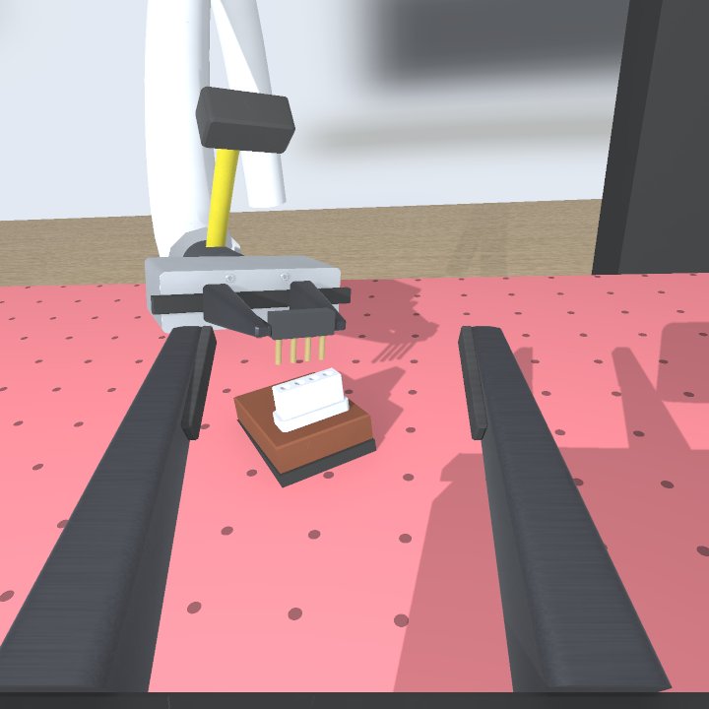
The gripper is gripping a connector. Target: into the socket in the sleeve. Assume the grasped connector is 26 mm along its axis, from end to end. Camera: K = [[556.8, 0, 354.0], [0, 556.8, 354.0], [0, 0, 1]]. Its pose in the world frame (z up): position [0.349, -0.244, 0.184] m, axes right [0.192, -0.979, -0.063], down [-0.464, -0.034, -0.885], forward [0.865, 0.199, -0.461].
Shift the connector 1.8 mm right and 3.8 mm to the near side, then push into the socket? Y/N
No. Tilt the connector's back end 10° left and 4° to the near side, pivoting on its leading end. Then make that move, and push it straight in.
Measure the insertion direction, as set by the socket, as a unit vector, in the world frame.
[-0.07, -0.06, -1.00]
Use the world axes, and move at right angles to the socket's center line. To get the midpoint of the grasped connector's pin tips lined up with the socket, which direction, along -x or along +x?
-x
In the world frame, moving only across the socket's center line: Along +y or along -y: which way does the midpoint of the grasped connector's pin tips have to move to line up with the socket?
-y
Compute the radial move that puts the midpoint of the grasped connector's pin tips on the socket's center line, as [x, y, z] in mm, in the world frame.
[-2.9, -3.0, 0.4]
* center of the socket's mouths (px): [306, 380]
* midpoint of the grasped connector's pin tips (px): [300, 361]
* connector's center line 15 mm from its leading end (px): [301, 333]
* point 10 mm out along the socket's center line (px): [304, 362]
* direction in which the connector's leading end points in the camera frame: [-0.06, 0.95, 0.31]
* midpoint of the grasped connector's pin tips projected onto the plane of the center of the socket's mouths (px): [302, 377]
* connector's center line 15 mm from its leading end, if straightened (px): [295, 334]
